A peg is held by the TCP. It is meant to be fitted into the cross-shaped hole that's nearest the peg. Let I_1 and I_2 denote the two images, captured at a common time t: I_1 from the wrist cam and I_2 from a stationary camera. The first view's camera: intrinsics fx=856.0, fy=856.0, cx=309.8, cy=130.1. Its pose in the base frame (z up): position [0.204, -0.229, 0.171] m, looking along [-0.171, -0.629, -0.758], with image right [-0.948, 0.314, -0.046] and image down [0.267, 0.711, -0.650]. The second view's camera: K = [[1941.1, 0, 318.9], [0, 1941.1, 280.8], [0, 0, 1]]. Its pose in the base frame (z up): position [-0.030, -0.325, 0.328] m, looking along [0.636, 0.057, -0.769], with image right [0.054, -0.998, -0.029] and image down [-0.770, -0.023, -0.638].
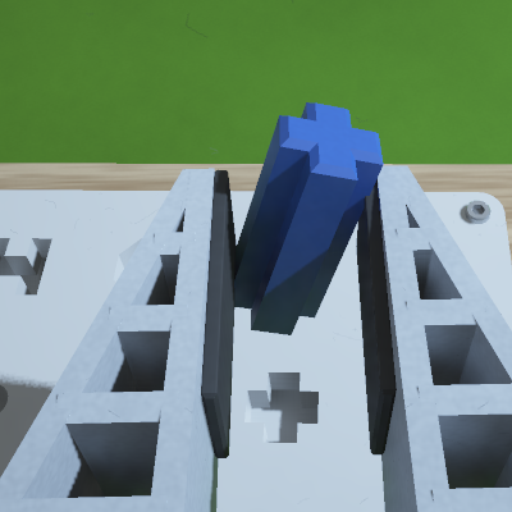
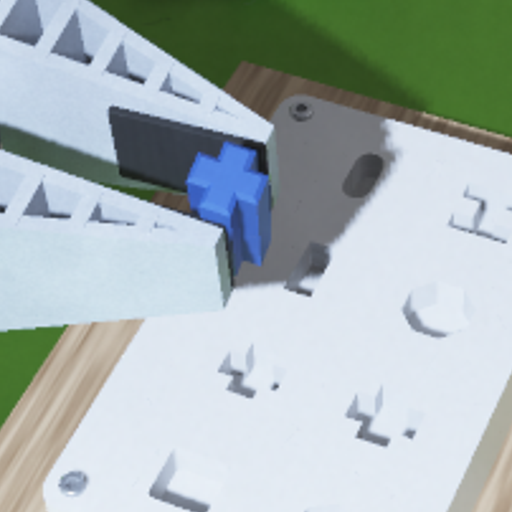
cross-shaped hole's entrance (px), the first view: (282, 406)
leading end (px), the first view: (269, 299)
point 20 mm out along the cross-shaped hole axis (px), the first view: (272, 354)
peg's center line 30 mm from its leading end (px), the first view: (330, 142)
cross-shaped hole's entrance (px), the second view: (252, 370)
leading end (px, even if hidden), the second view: (234, 243)
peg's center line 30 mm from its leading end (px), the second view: (227, 179)
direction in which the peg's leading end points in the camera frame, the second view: [-0.01, 0.33, 0.94]
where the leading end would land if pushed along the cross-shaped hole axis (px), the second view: (246, 373)
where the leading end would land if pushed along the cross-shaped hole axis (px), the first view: (287, 411)

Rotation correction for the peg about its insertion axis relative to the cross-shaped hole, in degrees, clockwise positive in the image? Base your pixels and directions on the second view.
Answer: +4

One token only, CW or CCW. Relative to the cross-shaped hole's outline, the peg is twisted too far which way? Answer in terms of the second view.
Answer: CCW

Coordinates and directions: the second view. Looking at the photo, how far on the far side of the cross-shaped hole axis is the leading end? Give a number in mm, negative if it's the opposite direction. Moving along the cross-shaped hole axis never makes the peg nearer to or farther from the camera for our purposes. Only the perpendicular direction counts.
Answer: -0.5

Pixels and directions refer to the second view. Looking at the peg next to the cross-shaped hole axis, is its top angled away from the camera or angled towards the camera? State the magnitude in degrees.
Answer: towards, 20 deg

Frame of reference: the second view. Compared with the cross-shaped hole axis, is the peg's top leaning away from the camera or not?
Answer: no
